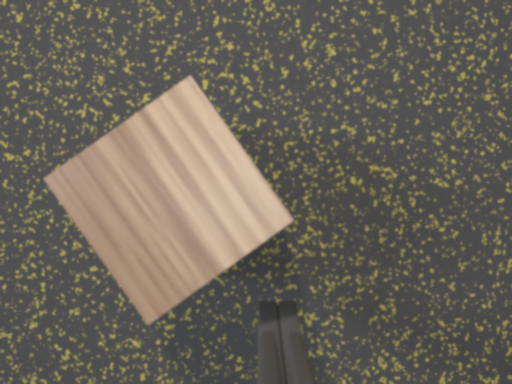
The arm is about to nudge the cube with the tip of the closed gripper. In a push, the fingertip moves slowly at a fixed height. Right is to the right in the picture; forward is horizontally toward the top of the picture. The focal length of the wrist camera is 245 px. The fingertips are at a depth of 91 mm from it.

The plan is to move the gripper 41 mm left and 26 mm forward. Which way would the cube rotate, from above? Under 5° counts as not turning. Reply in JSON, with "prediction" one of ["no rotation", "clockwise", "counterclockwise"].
{"prediction": "clockwise"}

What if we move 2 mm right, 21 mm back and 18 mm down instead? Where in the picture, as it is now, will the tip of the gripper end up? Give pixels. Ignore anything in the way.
(277, 339)

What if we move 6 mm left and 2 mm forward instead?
(259, 307)

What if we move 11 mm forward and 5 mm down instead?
(275, 279)

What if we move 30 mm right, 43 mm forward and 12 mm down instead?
(345, 196)
